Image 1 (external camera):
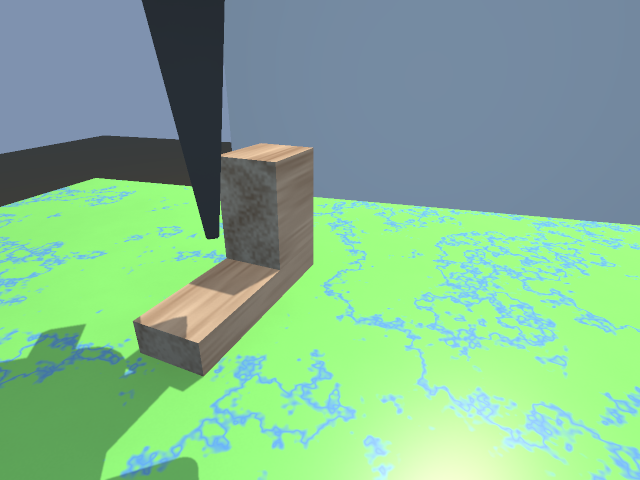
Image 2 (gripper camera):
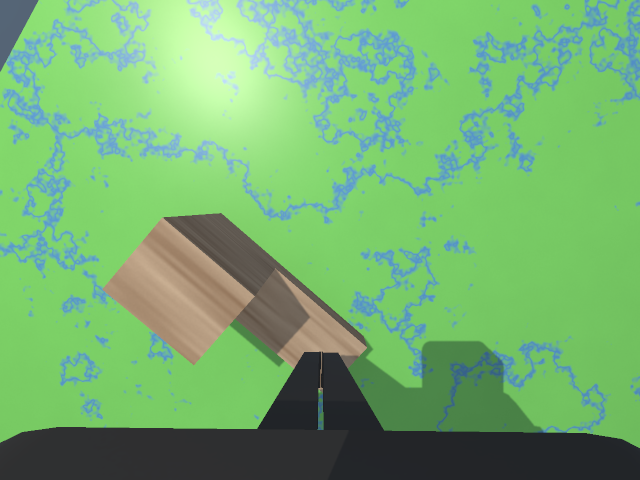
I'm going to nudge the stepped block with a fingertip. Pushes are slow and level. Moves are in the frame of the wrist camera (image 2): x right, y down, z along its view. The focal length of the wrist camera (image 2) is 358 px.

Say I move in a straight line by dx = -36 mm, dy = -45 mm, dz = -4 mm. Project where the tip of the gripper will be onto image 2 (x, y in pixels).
(227, 243)

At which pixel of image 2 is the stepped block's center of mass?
(236, 288)

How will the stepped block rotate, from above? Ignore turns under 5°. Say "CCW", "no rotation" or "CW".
CCW
